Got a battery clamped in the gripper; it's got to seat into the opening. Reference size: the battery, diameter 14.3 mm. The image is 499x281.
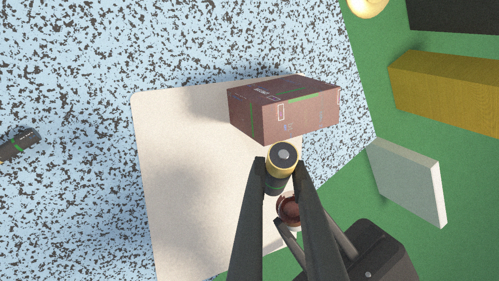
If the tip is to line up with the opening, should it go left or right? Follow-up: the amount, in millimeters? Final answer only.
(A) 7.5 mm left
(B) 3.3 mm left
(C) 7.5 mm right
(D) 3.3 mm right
C
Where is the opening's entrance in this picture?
(292, 206)
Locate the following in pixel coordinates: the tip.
(272, 184)
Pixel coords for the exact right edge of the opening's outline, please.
(303, 206)
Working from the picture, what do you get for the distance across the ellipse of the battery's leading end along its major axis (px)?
24 px
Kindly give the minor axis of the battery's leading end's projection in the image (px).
23 px
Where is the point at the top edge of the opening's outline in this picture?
(291, 195)
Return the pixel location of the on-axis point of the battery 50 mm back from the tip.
(283, 155)
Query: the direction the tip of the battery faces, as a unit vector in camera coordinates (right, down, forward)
[-0.03, 0.40, 0.92]
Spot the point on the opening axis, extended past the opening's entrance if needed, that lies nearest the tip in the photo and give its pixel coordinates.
(285, 184)
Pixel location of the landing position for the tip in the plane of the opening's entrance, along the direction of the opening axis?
(282, 206)
